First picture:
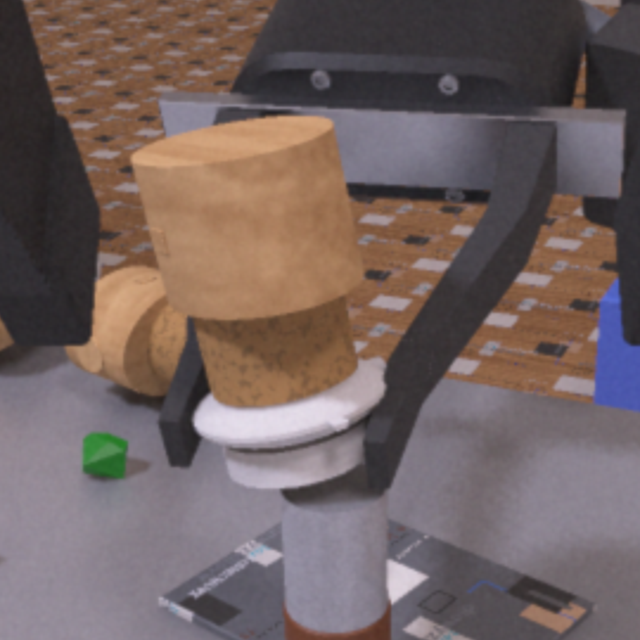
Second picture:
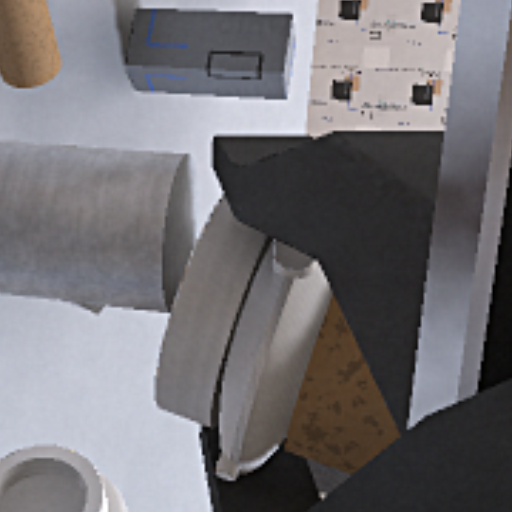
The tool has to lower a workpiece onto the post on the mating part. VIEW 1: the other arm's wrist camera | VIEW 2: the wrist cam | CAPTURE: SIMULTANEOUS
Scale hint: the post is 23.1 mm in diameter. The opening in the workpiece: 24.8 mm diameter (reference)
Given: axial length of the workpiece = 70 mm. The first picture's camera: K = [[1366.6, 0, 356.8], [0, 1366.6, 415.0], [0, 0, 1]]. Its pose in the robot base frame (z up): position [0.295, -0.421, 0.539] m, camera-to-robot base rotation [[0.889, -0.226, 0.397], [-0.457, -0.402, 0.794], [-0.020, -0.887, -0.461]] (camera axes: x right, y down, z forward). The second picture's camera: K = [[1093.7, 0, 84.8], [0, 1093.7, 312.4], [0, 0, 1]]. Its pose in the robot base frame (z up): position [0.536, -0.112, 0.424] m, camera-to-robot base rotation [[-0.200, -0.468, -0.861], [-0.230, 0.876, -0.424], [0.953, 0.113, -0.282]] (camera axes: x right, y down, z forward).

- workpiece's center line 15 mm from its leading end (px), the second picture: [299, 332]
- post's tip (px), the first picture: [333, 484]

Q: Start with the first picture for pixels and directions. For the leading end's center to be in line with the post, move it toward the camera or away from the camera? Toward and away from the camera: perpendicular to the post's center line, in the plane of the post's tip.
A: toward

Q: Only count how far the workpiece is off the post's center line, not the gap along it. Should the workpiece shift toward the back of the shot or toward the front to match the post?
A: Toward the front
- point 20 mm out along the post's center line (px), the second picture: [322, 247]
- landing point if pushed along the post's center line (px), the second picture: [172, 295]
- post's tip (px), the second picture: [181, 234]

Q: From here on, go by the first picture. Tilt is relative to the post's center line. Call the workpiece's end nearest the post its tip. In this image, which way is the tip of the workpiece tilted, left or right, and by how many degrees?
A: Right, 9.9 degrees

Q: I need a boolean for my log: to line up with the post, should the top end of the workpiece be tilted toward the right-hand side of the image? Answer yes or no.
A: yes

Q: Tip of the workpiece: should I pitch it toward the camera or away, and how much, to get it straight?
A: Away, 7.1°

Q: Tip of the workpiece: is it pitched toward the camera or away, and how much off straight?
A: Toward, 7.1°
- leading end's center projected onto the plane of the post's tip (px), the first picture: [304, 471]
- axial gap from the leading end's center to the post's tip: 3.7 mm
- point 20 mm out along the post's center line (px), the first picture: [330, 401]

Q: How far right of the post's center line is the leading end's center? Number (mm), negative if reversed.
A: -6.2
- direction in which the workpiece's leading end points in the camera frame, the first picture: [0.20, 0.92, 0.35]
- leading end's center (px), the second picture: [198, 298]
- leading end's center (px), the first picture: [303, 456]

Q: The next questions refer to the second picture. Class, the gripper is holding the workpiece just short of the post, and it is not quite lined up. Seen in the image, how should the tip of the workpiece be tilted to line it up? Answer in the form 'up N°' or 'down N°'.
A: down 12.2°

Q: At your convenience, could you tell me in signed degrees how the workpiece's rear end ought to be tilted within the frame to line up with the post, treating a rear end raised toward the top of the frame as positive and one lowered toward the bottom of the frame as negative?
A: +12.2°
